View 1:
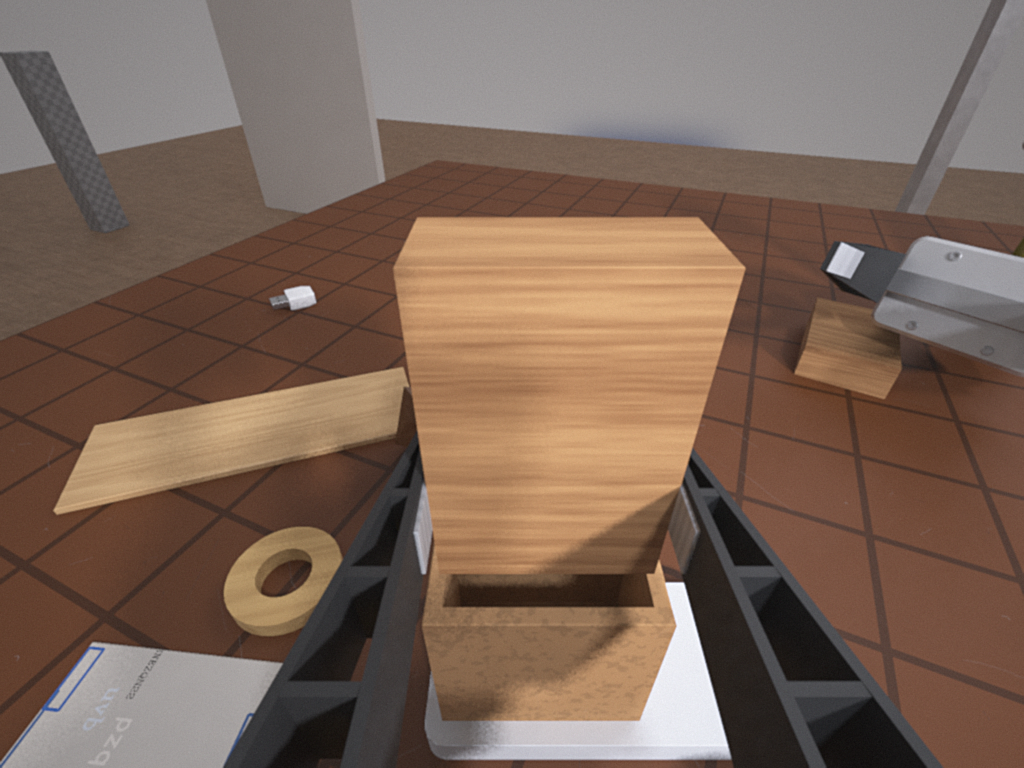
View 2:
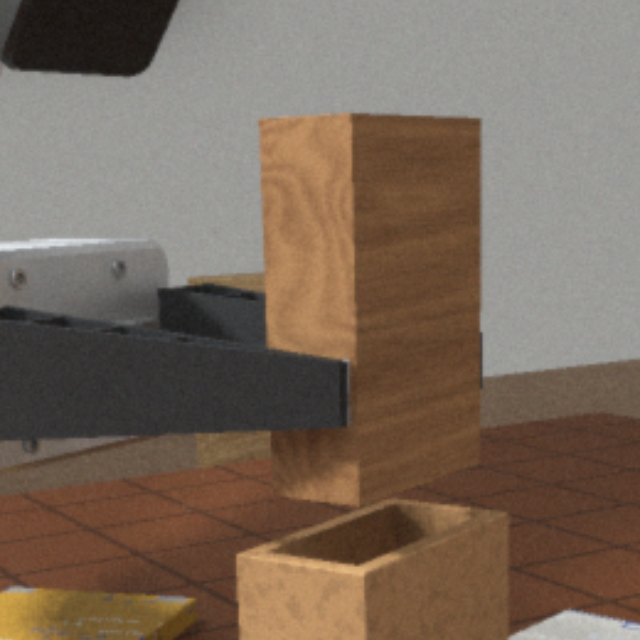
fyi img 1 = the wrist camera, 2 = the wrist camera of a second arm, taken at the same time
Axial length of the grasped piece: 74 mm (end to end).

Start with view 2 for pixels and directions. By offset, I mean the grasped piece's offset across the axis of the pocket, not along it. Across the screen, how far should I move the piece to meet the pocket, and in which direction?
0.8 mm to the left
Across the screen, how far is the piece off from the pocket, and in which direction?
0.8 mm to the right
